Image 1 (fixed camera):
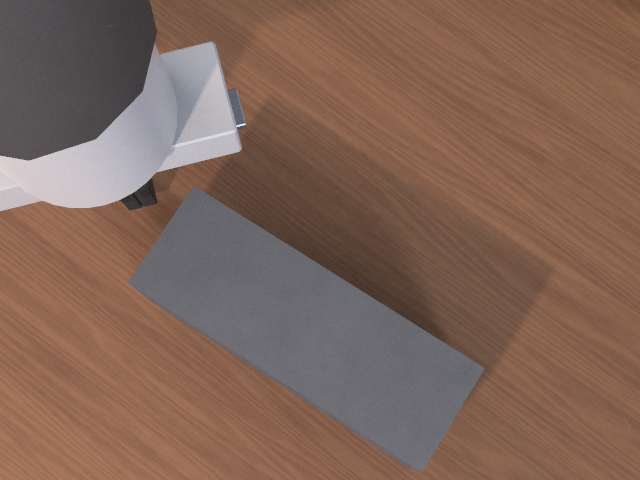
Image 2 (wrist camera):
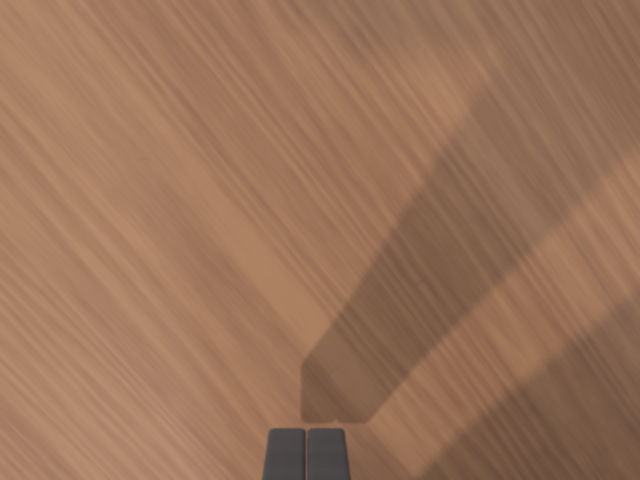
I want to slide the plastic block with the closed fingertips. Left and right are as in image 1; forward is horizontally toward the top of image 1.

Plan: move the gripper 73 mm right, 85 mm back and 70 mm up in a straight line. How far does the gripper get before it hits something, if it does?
About 27 mm
